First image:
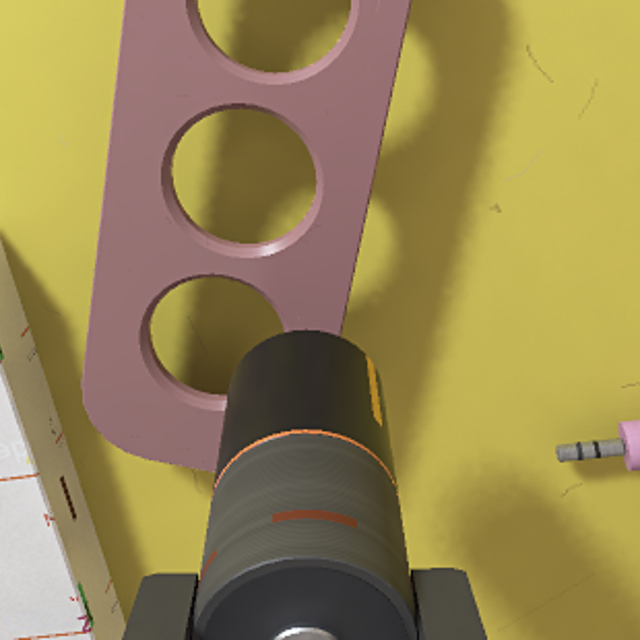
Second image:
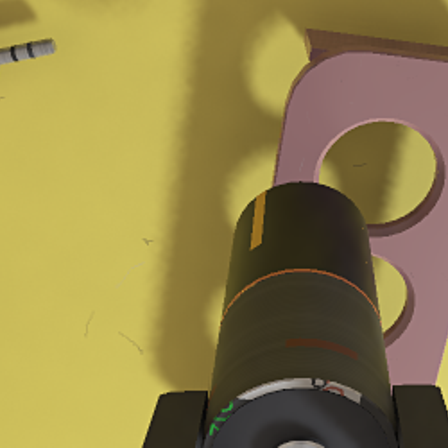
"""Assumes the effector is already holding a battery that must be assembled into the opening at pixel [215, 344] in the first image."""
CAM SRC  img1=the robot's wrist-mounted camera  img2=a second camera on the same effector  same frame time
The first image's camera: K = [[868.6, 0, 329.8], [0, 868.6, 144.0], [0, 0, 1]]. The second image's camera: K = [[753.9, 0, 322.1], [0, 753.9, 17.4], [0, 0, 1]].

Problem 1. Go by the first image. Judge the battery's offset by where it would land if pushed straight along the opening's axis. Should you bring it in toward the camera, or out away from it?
Out away from it
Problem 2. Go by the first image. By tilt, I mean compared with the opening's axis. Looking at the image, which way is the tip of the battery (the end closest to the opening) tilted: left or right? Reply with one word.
left
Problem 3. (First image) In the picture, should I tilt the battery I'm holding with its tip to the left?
No
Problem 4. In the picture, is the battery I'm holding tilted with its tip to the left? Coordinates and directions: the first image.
Yes
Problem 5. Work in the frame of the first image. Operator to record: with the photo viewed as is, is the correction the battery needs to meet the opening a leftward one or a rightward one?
Leftward
